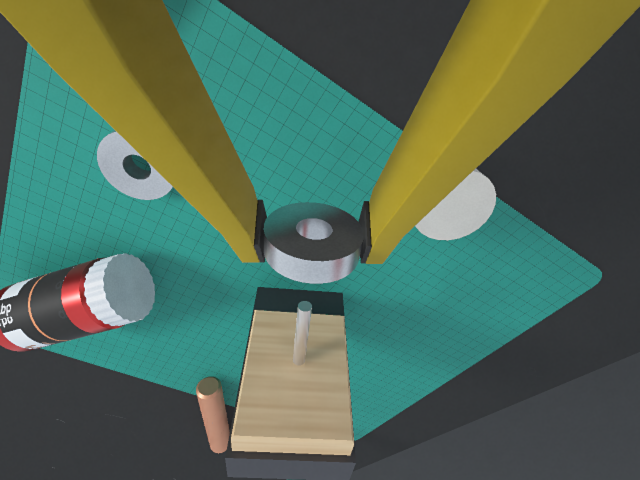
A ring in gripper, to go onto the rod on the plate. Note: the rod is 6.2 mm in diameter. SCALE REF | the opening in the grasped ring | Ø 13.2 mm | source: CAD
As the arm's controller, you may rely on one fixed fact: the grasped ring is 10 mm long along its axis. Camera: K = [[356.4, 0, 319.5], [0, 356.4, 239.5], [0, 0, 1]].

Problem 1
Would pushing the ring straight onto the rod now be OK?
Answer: Yes. It's lined up and straight, so push it straight on.
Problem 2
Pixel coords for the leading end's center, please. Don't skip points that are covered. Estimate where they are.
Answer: [311, 250]
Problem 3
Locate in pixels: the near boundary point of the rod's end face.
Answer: [304, 311]
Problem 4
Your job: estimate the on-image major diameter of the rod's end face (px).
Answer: 14 px
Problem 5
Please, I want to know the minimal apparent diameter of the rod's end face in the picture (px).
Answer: 11 px
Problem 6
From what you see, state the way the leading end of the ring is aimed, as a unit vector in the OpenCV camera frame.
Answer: [-0.10, 0.79, 0.60]
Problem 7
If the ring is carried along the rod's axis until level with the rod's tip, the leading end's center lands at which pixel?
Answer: [305, 309]
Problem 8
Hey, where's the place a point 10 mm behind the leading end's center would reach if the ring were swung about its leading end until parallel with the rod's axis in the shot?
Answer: [314, 229]
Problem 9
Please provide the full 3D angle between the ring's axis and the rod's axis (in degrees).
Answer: 0.1 degrees
